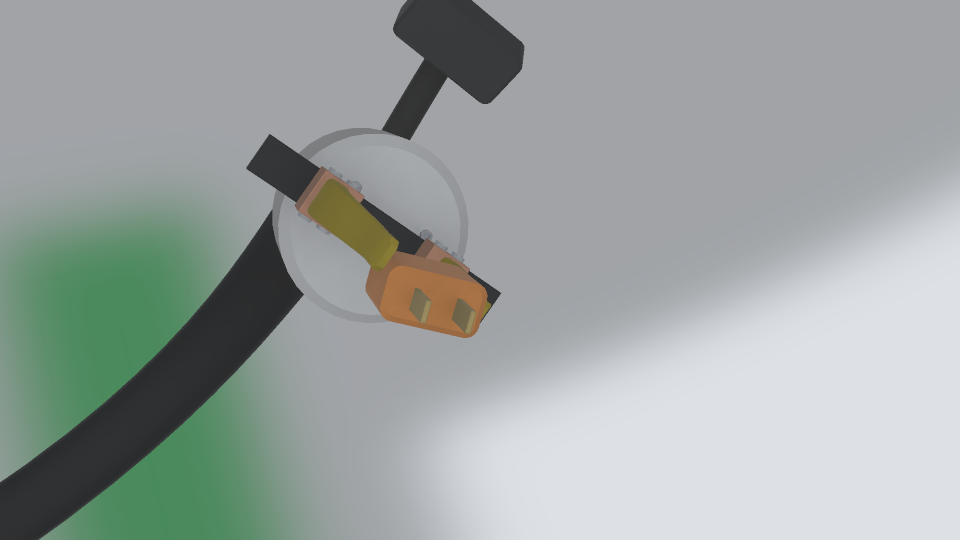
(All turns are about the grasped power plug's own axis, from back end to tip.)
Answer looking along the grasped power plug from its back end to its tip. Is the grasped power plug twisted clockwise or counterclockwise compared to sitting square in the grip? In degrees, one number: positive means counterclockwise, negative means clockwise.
-20
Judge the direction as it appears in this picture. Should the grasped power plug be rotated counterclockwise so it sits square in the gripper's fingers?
No
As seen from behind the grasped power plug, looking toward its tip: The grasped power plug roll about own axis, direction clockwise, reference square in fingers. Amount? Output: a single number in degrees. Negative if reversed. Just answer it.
20
